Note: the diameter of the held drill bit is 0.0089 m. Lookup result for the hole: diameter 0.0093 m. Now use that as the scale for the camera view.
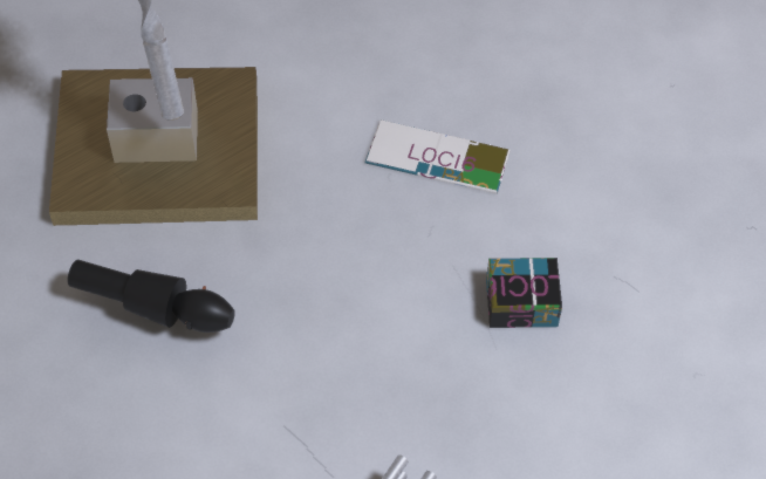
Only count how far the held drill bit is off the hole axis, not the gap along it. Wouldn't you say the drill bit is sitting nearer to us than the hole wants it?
Yes
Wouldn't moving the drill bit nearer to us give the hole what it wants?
No
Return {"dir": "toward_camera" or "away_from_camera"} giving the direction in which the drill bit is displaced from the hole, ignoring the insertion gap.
{"dir": "toward_camera"}
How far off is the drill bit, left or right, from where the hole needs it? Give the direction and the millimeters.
14.0 mm right
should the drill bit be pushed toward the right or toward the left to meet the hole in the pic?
toward the left
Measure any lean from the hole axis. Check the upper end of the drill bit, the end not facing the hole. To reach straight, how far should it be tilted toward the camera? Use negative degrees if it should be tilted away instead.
20.1°
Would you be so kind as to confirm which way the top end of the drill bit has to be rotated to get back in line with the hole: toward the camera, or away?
Toward
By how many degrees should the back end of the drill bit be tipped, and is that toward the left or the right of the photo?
3.3°, toward the right.
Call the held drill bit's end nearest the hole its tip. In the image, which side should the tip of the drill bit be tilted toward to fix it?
Left
